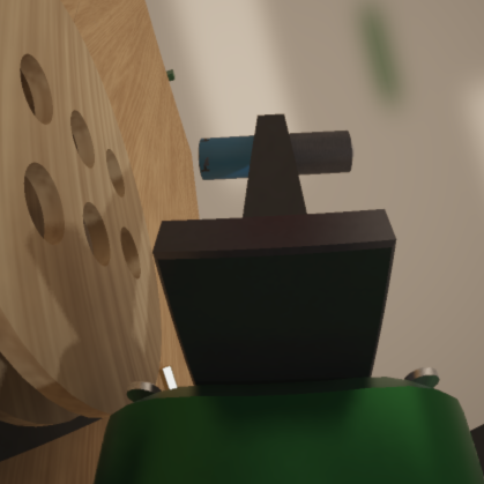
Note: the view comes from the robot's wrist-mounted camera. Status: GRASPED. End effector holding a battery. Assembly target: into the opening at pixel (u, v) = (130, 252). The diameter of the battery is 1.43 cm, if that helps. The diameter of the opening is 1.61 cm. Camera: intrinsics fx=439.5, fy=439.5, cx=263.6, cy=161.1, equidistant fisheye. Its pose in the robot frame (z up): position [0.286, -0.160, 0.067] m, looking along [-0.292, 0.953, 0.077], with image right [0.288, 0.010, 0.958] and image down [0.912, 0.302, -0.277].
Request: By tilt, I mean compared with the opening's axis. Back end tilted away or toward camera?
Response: toward
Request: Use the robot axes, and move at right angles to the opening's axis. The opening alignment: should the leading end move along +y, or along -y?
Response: -y
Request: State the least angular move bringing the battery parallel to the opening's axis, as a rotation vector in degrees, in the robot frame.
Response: [-2, -14, 0]
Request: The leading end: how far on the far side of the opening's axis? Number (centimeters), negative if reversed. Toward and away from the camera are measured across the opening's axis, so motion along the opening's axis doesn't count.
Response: 2.0
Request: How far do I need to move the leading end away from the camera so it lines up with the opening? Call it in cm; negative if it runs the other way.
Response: -2.0
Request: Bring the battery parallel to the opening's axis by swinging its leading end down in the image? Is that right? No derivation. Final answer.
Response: yes
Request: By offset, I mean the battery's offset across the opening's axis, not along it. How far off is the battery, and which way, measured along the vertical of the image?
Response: 22 mm toward the top
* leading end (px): (201, 159)
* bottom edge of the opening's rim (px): (139, 278)
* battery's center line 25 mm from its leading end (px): (275, 155)
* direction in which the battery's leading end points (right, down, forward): [-1.00, 0.06, 0.02]
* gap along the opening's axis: 2.7 cm
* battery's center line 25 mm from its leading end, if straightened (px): (272, 139)
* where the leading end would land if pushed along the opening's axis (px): (126, 181)
